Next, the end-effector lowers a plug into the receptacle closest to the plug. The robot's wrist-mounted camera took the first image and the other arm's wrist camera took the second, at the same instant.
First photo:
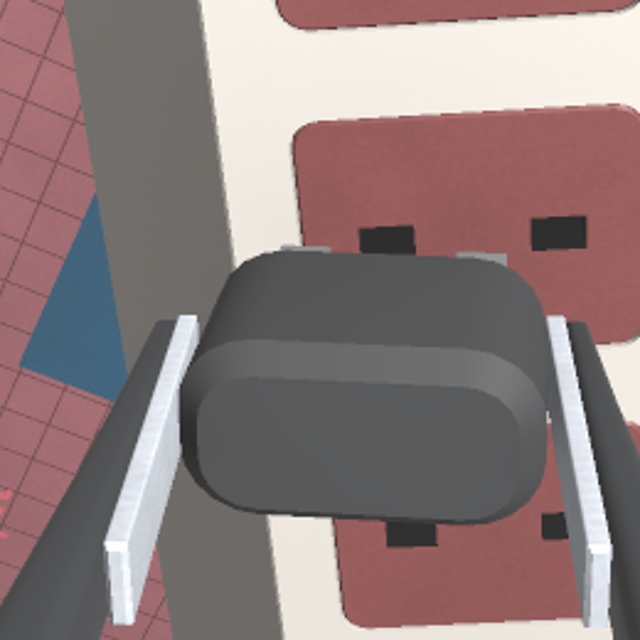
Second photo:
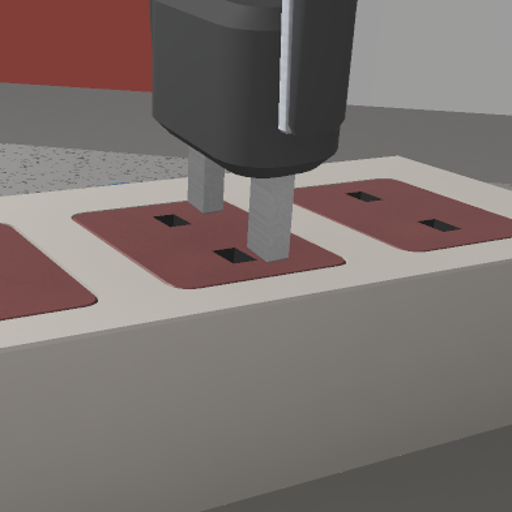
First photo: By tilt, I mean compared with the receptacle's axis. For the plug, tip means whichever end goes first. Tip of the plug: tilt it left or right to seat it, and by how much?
Left by 4.4°
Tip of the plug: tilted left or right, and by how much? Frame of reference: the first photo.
Right by 4.4°
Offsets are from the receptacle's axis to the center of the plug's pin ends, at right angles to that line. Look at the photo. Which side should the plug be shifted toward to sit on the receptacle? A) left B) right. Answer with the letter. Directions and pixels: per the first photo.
B
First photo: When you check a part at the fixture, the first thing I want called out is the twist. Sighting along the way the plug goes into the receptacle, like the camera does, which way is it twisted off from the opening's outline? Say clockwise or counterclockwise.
clockwise
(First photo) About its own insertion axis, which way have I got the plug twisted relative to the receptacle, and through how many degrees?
Clockwise, through 3.7 degrees.
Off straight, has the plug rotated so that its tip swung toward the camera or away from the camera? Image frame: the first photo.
Away from the camera
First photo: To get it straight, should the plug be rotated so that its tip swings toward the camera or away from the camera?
Toward the camera
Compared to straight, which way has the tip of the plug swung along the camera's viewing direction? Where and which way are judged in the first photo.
Away from the camera
